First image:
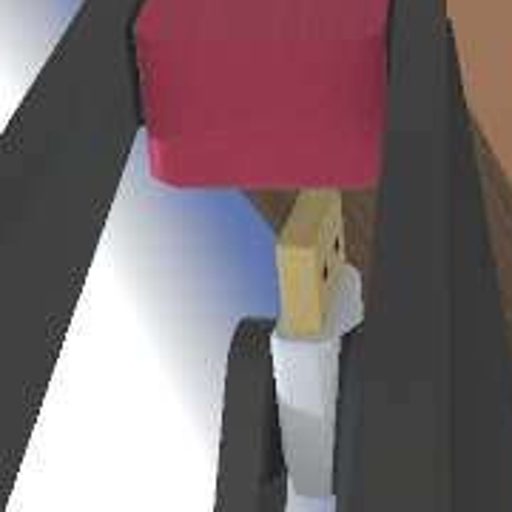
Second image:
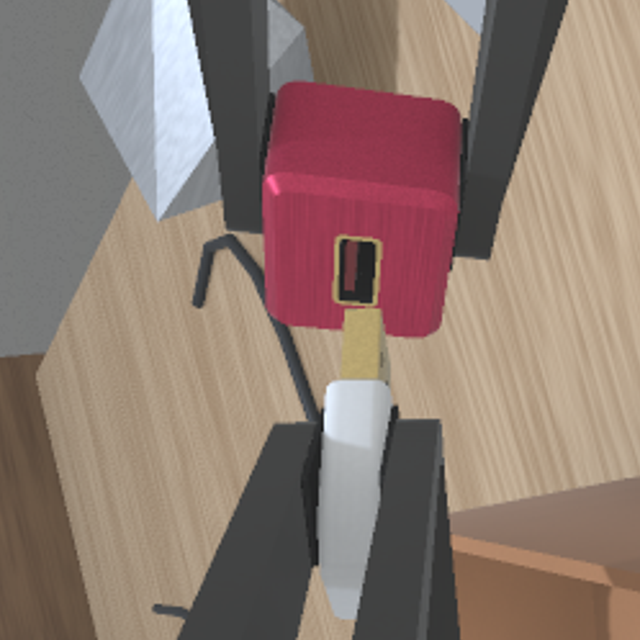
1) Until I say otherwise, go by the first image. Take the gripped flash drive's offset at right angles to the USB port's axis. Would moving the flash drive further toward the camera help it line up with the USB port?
No
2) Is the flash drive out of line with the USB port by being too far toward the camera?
Yes
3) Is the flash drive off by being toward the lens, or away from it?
Toward the lens, 1 mm.
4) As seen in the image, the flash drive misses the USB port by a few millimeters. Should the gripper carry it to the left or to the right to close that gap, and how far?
To the left, 2 mm
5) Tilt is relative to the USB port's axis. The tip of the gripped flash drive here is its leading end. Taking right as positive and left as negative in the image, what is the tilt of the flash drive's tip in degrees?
-2°
